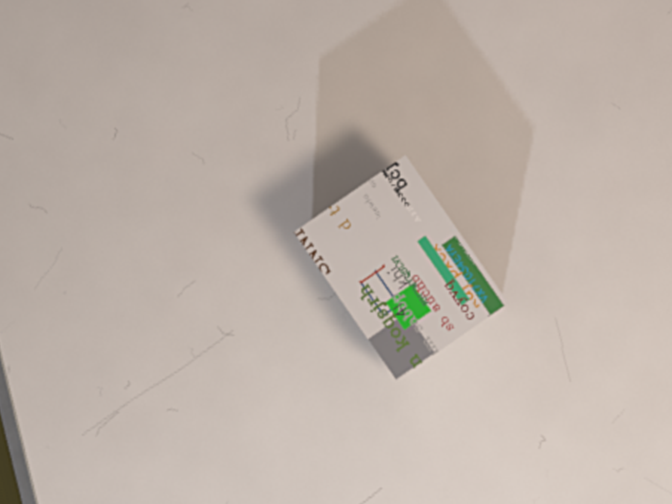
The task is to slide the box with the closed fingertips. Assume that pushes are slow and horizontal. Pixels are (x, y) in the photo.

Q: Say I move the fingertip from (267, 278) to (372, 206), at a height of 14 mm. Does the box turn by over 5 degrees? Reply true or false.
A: true
